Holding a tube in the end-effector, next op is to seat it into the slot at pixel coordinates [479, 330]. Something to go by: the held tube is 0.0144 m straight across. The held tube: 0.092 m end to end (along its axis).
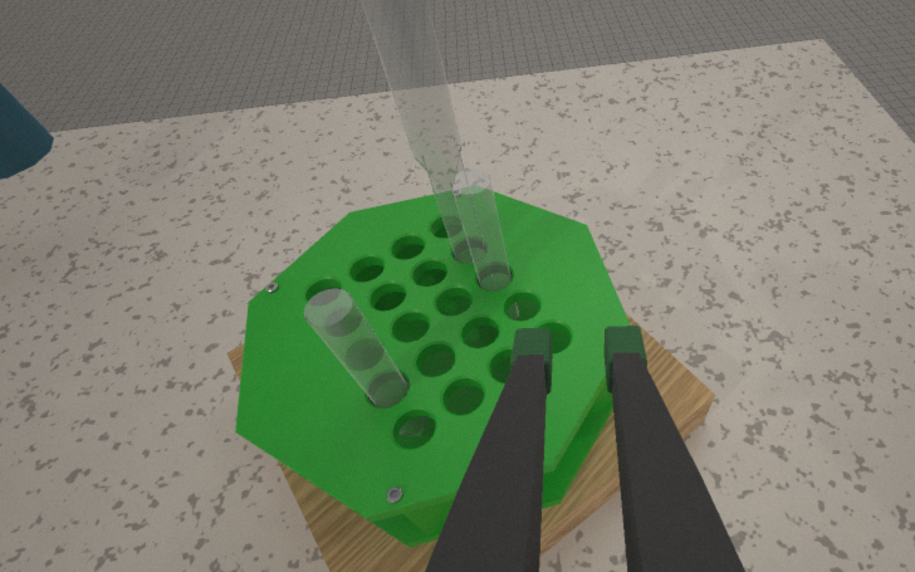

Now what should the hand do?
Shift the tube 4.6 mm left and 7.6 mm towards the camera. Then guide it straight in.

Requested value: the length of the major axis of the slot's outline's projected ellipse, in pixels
38 px

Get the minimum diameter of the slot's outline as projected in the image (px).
30 px

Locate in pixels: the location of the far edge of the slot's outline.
[475, 316]

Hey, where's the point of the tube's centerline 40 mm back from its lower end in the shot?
[408, 49]

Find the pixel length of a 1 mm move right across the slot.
2.5

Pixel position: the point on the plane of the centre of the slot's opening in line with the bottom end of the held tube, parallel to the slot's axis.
[486, 313]

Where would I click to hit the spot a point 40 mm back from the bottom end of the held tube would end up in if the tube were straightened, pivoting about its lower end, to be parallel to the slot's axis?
[406, 50]
